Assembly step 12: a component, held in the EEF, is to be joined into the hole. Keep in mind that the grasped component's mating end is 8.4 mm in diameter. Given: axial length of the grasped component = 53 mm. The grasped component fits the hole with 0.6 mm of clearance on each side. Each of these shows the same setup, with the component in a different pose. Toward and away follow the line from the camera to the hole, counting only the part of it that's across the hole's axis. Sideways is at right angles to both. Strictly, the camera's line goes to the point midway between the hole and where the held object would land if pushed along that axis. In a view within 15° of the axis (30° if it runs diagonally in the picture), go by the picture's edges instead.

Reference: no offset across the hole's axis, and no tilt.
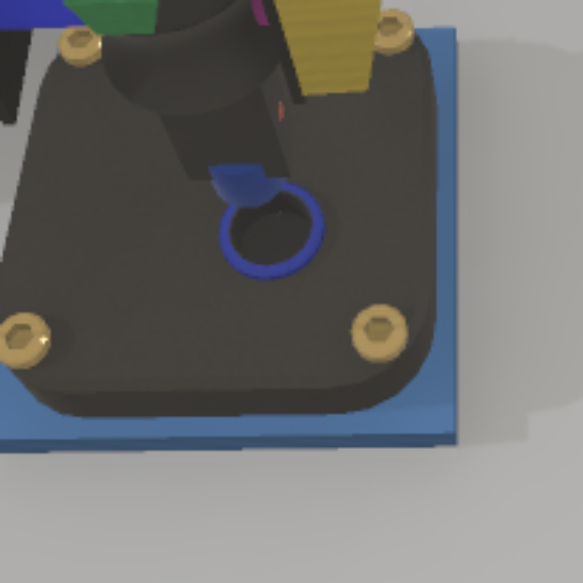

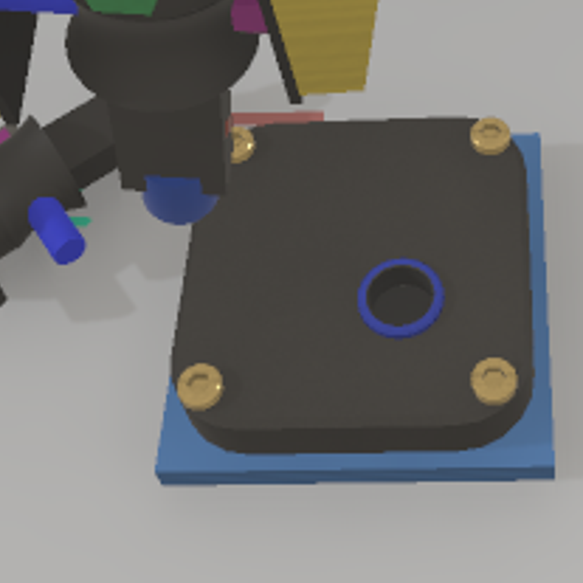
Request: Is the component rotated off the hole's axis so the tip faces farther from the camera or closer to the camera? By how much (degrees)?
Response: Farther, 3°
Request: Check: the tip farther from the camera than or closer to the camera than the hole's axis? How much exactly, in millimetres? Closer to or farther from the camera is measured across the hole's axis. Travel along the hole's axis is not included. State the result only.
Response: Closer, 8.3 mm
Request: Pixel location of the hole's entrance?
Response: [400, 294]
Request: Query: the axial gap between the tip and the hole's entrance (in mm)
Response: 49.6 mm

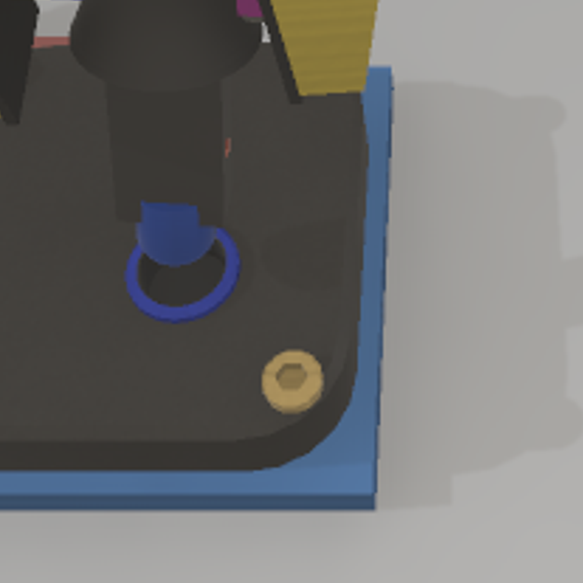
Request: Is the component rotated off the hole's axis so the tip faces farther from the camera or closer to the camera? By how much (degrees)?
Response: Closer, 10°
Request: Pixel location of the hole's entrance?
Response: [181, 265]
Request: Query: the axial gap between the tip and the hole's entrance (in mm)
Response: 5.2 mm

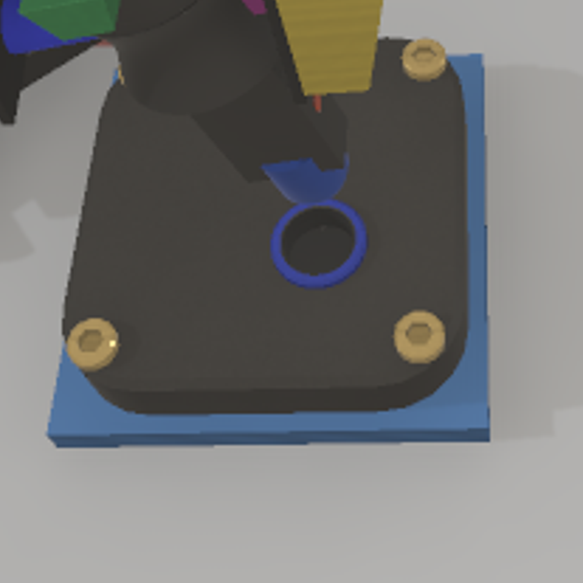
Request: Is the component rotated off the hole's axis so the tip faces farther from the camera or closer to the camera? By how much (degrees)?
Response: Closer, 5°
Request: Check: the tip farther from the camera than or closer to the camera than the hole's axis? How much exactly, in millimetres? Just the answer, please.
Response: Closer, 6.9 mm
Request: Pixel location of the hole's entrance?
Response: [317, 239]
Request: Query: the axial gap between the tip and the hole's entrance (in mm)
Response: 26.9 mm

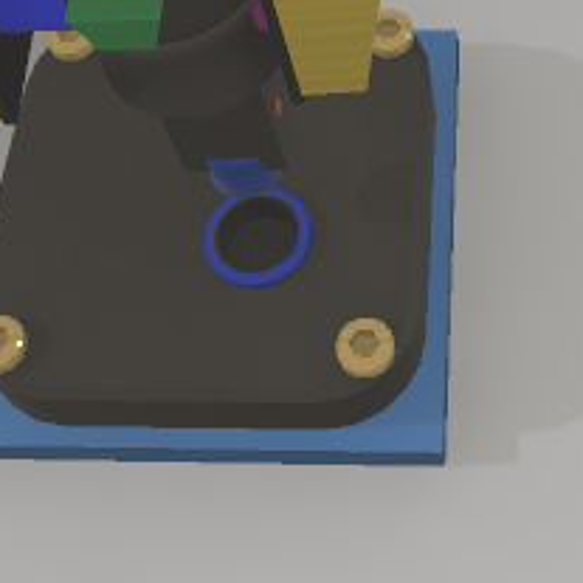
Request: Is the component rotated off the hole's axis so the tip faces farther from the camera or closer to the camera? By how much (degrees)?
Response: Farther, 3°
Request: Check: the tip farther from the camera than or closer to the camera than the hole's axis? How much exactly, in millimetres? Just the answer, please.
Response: Farther, 4.0 mm
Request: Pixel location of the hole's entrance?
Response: [257, 232]
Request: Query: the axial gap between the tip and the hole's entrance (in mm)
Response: 7.1 mm

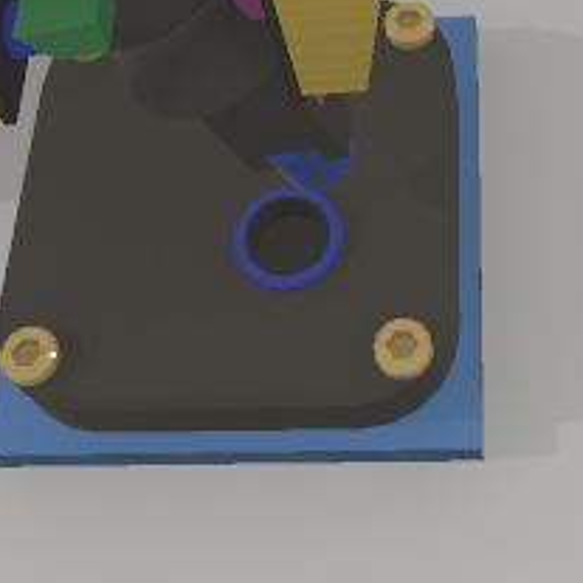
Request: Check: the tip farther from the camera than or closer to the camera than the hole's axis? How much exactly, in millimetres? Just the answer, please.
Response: Farther, 3.4 mm
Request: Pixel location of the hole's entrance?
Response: [287, 234]
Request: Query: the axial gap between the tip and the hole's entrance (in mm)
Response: 6.9 mm
